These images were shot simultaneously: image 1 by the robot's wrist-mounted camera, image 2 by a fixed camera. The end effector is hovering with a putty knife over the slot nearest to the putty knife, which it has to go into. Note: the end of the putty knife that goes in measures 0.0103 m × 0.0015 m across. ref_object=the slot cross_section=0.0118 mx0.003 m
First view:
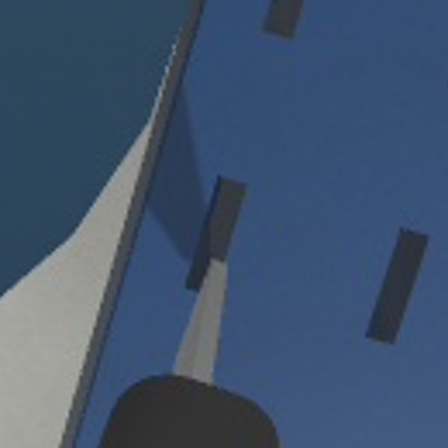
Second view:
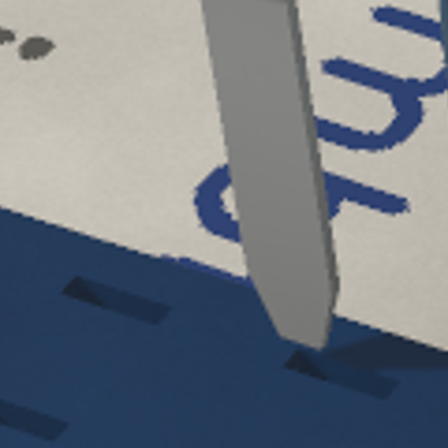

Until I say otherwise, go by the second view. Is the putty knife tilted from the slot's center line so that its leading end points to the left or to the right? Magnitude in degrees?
1° right

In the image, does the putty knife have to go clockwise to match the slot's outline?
No.

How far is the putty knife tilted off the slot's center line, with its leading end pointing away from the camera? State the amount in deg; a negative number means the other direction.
-5

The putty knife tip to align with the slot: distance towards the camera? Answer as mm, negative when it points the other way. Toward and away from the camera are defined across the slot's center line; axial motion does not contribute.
2.1

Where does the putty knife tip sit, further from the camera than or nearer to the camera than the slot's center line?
further

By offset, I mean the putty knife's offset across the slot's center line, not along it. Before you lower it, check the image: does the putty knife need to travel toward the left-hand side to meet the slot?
No

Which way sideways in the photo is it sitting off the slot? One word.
left

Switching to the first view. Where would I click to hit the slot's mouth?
(215, 236)

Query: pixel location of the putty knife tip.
(207, 282)

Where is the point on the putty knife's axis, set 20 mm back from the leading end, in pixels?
(193, 360)

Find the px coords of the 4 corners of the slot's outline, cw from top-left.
(217, 175), (247, 184), (213, 296), (184, 288)

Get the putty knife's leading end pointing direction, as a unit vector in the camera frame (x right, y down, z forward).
[0.00, -0.29, 0.96]

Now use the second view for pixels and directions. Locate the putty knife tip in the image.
(303, 341)

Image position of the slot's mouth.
(341, 374)

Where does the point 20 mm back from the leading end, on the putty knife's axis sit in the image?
(276, 176)

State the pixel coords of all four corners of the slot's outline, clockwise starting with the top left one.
(298, 348), (400, 381), (385, 400), (282, 366)

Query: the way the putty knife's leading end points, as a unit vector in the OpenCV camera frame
[0.08, 0.78, 0.62]

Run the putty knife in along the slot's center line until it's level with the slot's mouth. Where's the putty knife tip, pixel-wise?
(306, 364)

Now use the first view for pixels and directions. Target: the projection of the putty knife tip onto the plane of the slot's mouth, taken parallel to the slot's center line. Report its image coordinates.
(206, 273)
